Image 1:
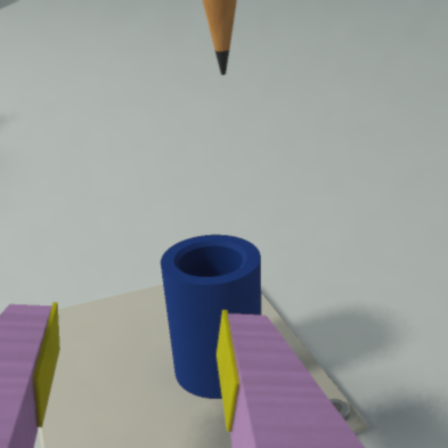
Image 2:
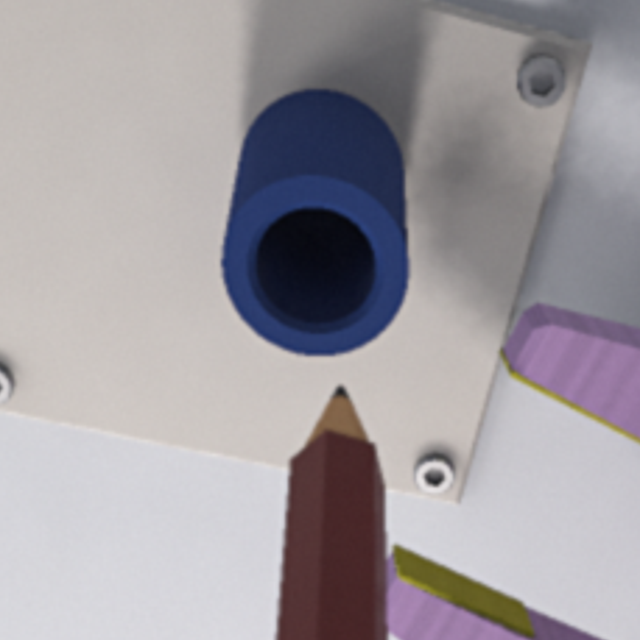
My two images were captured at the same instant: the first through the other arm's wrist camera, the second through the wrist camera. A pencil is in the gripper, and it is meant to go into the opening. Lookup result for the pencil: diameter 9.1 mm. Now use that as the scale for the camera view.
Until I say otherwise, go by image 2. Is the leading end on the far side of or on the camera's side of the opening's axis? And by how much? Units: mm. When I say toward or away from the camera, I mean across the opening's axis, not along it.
3.8 mm to the camera's side
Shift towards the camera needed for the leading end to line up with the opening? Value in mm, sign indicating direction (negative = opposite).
-3.8
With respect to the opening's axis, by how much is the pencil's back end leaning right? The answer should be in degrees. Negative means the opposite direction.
0
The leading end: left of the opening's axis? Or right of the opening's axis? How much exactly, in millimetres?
3.3 mm right
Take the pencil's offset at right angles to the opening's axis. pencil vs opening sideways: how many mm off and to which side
3.3 mm, right
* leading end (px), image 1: x=223, y=74
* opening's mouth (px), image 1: x=210, y=257
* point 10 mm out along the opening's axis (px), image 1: x=207, y=216
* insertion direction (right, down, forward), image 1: [0.07, 0.81, 0.59]
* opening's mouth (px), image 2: x=315, y=269
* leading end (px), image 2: x=340, y=389
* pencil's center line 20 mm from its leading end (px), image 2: x=337, y=491
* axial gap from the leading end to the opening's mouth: 38.4 mm
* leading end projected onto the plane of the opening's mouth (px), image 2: x=345, y=241
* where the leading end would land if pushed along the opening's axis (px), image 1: x=232, y=259
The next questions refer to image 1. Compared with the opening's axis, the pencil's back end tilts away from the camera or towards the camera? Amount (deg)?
0°
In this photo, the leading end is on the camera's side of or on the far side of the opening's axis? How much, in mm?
1.3 mm to the camera's side
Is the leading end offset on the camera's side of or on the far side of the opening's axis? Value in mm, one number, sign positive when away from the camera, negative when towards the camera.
-1.3
